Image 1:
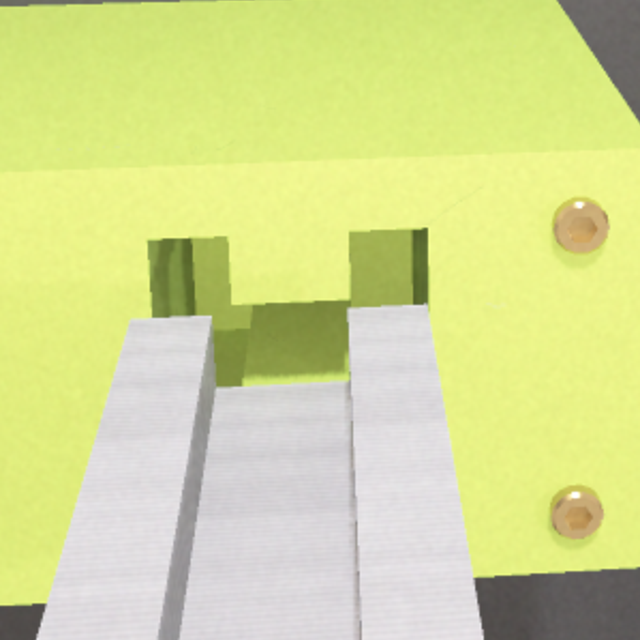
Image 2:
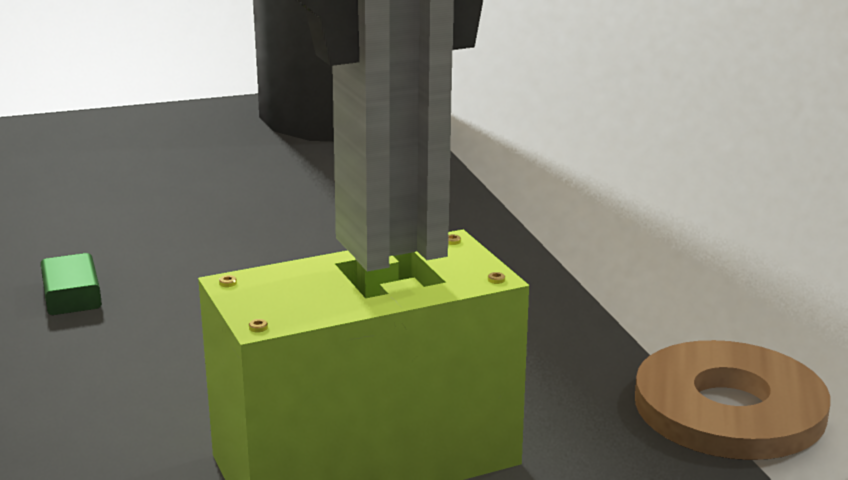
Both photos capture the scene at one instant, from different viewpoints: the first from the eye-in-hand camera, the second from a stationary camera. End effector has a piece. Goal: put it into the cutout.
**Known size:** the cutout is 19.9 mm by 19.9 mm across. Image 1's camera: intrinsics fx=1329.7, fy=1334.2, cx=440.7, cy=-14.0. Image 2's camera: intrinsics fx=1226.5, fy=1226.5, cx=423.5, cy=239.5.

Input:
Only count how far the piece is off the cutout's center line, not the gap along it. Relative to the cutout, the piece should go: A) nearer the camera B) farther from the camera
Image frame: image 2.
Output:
B

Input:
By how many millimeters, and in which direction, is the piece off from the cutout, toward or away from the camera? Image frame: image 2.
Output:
2 mm toward the camera

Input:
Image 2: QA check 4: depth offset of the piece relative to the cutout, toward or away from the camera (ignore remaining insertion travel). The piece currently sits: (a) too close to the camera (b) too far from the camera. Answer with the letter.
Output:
a
